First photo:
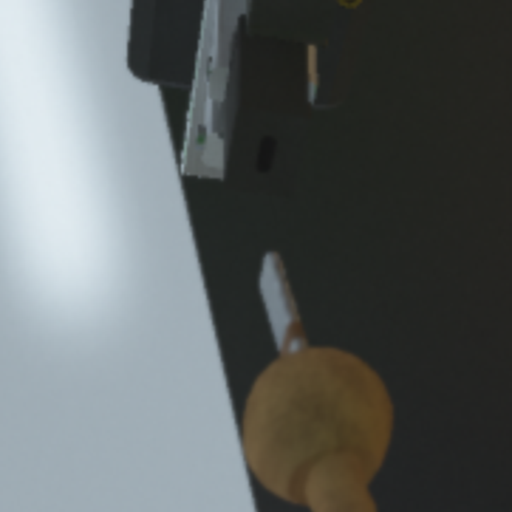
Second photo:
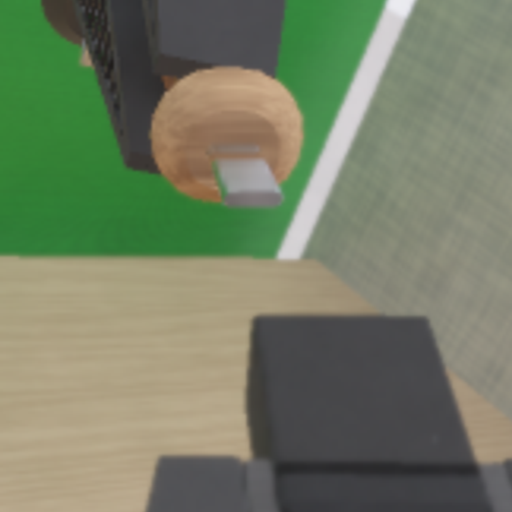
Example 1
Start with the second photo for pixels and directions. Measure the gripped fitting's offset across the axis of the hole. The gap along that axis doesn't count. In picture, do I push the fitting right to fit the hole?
Yes
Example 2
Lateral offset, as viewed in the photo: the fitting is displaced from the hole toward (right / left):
Left
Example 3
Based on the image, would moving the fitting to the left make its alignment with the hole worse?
Yes
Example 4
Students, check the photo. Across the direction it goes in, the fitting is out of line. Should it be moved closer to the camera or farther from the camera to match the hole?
Farther
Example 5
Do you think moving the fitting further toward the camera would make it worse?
Yes
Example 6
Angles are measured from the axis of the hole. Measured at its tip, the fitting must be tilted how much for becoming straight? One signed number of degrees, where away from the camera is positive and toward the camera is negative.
+11°
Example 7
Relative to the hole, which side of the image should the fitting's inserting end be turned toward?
Left
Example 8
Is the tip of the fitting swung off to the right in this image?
Yes.
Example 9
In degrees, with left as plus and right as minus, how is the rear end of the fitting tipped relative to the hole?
+5°
